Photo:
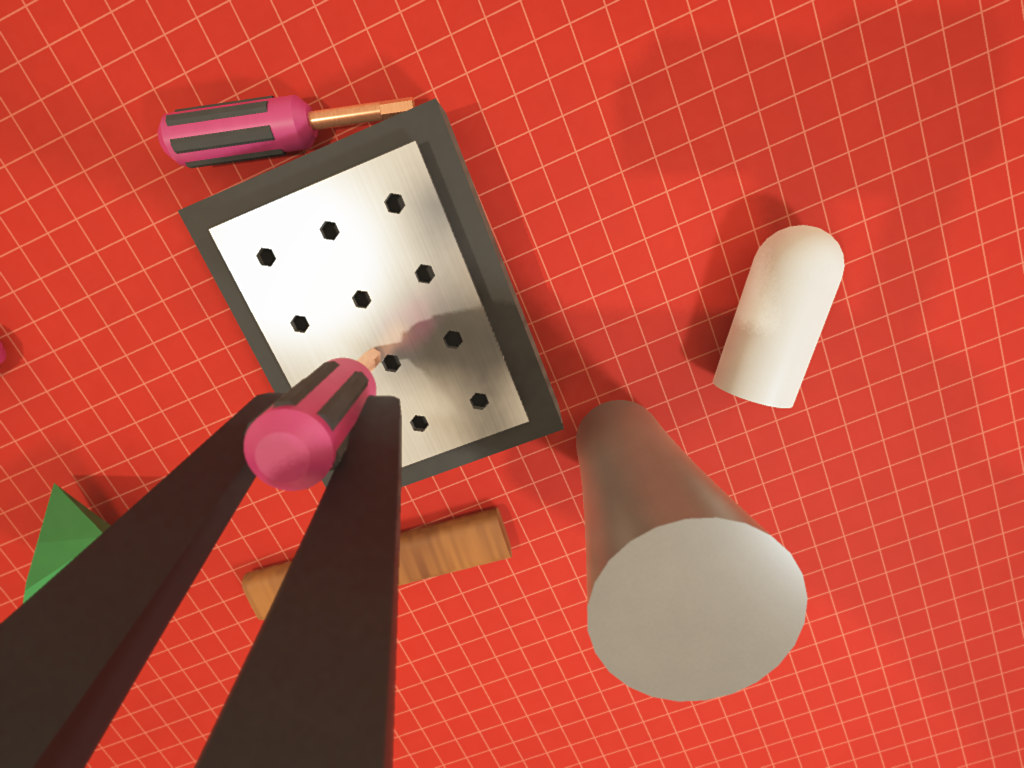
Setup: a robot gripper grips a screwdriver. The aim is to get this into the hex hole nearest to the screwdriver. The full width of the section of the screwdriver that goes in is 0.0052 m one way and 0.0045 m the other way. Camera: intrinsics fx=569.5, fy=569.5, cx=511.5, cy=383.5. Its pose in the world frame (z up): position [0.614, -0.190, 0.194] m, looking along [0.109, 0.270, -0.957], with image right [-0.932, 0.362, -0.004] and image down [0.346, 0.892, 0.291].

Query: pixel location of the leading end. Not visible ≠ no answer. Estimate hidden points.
[373, 356]
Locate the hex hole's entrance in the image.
[391, 363]
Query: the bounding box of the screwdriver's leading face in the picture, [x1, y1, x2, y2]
[365, 348, 381, 364]
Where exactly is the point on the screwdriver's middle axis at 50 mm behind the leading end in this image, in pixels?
[326, 408]
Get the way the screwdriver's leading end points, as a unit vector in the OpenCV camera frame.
[-0.04, -0.27, 0.96]
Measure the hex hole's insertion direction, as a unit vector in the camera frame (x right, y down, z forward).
[0.00, -0.29, 0.96]
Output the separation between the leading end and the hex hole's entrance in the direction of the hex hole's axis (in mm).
1.4 mm
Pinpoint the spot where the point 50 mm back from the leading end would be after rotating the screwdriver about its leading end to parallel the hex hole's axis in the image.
[316, 414]
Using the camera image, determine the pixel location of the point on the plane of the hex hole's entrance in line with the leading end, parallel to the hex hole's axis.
[374, 355]
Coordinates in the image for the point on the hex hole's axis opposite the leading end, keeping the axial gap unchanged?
[390, 364]
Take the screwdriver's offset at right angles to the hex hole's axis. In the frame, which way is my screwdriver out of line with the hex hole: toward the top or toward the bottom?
top
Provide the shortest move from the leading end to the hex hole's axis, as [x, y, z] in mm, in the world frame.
[-3.6, 4.1, 0.0]
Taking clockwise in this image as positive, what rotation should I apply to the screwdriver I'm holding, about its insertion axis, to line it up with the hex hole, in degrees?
-22°
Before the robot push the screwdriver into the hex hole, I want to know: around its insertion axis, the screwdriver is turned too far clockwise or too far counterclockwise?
Too far clockwise
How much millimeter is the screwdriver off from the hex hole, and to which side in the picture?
4.9 mm to the left
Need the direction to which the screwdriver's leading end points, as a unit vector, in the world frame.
[0.05, 0.01, -1.00]
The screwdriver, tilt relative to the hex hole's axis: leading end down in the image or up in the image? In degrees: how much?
Down, 1°
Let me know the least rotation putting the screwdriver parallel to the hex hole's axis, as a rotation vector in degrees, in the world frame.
[-1, 3, 0]
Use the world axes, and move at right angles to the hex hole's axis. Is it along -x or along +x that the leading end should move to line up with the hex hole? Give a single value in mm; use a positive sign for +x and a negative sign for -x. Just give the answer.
-3.6
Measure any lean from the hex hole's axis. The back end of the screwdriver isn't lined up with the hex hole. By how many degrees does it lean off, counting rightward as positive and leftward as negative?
+2°
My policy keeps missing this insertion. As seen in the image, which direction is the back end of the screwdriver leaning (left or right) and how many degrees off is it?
Right, 2 degrees
